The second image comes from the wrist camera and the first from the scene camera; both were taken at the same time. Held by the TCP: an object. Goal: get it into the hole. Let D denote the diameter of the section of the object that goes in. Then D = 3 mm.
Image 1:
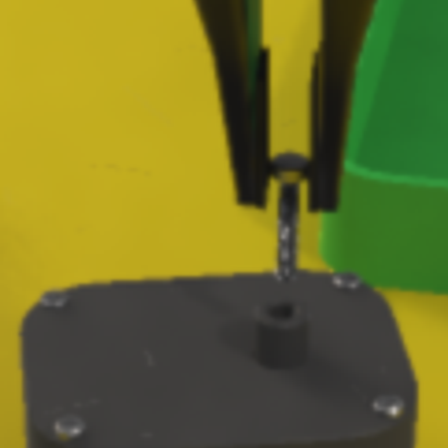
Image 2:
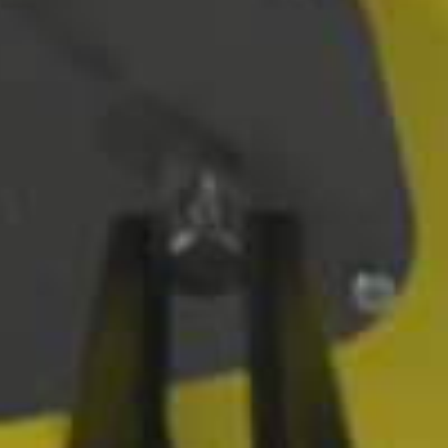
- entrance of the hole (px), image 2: [205, 205]
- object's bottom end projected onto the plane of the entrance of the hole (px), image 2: [208, 175]
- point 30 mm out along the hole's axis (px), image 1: [287, 115]
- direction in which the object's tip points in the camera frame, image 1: [-0.01, 0.84, 0.55]
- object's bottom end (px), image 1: [286, 276]
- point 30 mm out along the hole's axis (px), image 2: [202, 373]
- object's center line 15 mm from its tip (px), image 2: [206, 254]
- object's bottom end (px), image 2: [208, 190]
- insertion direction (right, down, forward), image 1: [-0.01, 0.81, 0.59]
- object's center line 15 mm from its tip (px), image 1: [289, 178]

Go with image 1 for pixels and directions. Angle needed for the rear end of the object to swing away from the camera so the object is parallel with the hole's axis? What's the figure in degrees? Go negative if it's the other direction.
-3

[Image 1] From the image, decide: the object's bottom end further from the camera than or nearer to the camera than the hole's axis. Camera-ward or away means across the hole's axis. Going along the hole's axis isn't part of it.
further
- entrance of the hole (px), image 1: [282, 309]
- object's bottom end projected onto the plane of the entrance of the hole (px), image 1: [285, 299]
